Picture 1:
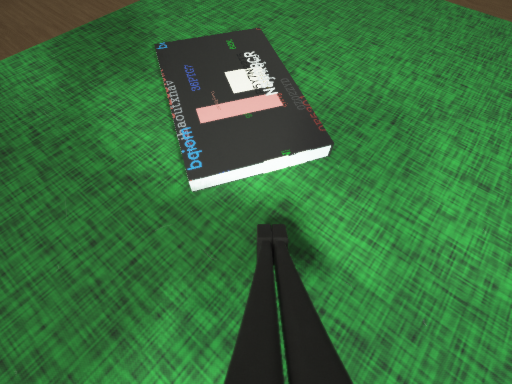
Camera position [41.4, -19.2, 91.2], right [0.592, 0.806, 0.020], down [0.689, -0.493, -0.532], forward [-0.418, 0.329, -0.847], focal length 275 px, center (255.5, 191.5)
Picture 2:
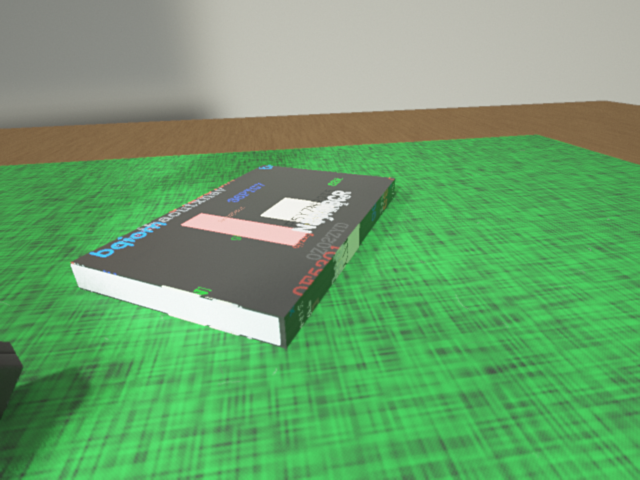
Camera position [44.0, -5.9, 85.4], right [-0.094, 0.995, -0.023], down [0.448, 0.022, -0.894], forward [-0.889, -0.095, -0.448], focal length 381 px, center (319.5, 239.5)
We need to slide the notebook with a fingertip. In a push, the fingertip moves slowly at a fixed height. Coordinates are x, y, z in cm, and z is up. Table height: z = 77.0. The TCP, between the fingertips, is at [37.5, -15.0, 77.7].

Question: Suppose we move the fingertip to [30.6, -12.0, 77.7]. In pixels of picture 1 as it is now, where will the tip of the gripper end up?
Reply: [242, 133]

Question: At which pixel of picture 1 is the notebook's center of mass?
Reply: [232, 94]

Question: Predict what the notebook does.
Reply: It slides along with almost no turn.
